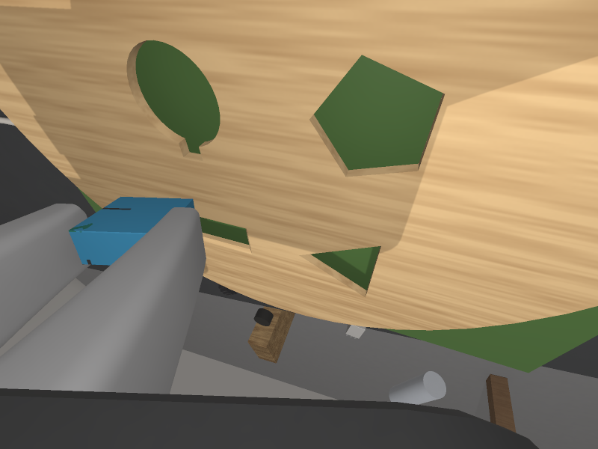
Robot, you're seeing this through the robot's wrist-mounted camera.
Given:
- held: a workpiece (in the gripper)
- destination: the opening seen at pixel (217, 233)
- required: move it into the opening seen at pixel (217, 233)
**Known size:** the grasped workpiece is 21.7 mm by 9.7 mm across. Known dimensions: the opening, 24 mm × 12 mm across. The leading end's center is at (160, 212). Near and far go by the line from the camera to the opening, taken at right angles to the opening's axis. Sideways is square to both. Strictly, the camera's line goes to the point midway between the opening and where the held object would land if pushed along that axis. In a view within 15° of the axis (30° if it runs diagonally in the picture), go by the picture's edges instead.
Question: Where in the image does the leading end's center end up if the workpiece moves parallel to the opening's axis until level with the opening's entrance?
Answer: (183, 189)
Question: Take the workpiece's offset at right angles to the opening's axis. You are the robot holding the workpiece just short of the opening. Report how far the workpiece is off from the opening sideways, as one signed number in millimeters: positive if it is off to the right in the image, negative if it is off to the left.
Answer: -19 mm
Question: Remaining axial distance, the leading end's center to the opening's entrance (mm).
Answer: 12 mm
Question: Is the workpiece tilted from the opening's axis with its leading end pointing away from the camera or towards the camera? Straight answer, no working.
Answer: away
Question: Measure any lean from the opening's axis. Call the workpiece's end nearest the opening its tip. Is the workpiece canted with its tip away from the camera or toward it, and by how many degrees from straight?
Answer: Tip away from the camera, 25°
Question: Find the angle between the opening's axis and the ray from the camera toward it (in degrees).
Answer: 59
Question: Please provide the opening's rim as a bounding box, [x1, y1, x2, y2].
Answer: [185, 215, 248, 251]
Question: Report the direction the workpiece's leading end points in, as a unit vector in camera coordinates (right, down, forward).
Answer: [0.02, -0.47, 0.88]
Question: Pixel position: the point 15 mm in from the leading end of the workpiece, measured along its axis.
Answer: (134, 236)
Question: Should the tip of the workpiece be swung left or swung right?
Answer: It should be swung right.
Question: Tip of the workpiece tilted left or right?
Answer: Left
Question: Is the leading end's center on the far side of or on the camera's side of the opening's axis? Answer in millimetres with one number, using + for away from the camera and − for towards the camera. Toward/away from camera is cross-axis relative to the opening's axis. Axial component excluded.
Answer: -9
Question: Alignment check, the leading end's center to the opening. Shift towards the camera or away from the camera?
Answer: away
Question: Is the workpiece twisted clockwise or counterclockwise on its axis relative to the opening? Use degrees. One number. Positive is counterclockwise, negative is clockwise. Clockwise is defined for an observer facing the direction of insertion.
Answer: +1
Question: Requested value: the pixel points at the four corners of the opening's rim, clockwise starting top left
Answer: (185, 215), (243, 230), (248, 251), (195, 236)
